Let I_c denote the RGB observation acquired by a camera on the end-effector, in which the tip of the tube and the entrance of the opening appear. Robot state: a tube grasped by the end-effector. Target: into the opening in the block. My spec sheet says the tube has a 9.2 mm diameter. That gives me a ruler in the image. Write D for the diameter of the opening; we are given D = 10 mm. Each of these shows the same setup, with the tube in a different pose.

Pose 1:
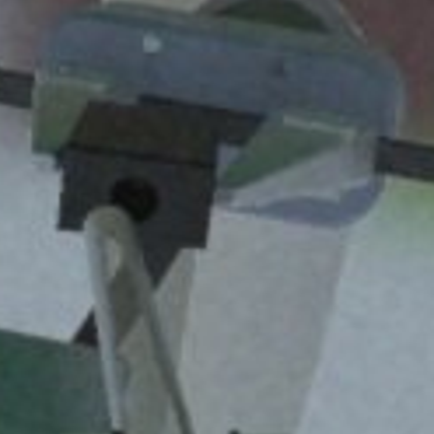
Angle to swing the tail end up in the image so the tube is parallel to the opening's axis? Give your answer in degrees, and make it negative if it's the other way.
-1

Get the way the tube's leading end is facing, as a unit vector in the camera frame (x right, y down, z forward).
[-0.13, -0.31, 0.94]

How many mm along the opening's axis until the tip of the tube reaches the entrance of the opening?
Can't tell exactly from nearly end-on: probably 24 to 55 mm. A look from the side would help.

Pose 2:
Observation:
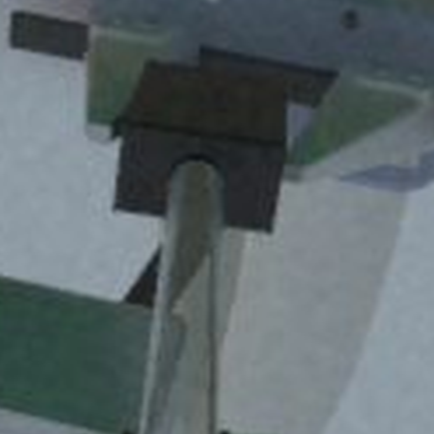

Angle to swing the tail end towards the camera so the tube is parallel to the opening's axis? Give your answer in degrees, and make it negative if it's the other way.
-1

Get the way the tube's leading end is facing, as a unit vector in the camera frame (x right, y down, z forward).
[0.00, -0.38, 0.92]

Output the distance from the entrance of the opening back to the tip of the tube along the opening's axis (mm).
12.9 mm

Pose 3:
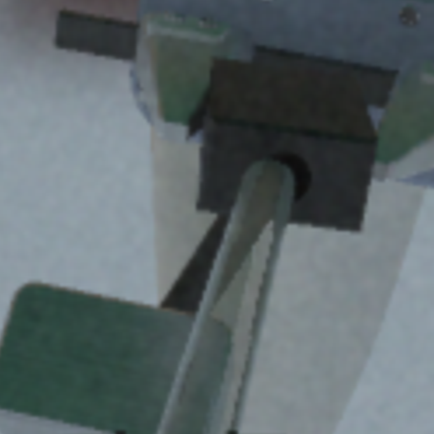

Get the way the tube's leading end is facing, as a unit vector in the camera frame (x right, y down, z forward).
[0.11, -0.38, 0.92]

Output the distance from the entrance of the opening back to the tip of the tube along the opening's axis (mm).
6.5 mm

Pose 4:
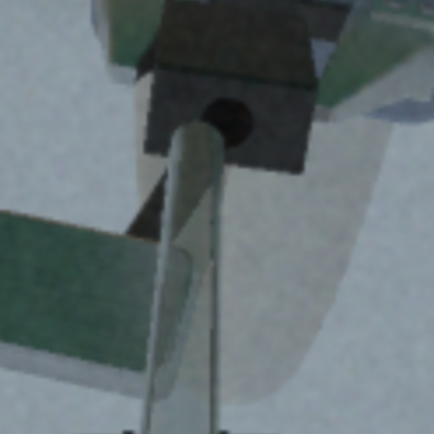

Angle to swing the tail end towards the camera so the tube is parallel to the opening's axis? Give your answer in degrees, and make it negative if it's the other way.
0

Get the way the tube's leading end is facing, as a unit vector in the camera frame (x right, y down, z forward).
[0.00, -0.44, 0.90]

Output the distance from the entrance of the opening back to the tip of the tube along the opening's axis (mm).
17.5 mm

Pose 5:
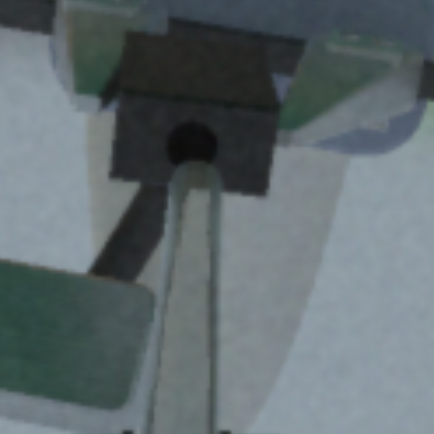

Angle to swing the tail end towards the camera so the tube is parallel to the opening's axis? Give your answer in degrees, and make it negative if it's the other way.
-1

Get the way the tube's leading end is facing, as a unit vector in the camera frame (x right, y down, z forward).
[0.00, -0.38, 0.92]

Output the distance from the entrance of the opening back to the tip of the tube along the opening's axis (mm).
19.4 mm

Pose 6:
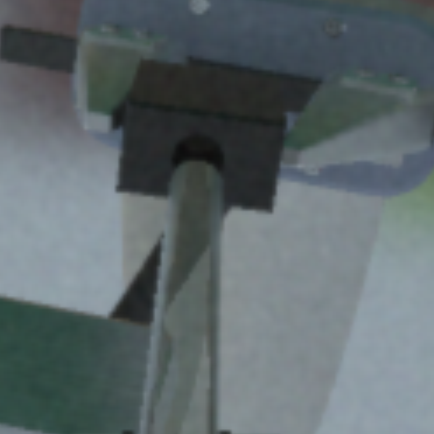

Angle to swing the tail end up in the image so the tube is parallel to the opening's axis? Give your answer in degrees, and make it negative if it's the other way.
3

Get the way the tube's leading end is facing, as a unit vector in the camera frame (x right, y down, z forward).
[0.00, -0.38, 0.92]

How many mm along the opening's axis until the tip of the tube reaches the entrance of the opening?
Can't tell exactly from nearly end-on: probably 12 to 41 mm. A look from the side would help.
